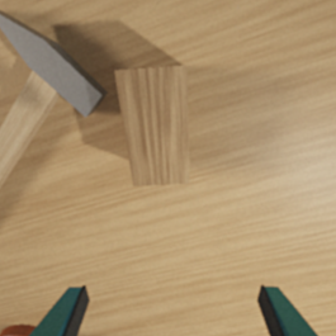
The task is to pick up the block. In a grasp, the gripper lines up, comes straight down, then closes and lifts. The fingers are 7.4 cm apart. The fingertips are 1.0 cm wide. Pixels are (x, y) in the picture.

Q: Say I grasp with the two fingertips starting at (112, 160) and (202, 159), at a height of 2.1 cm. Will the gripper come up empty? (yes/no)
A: no
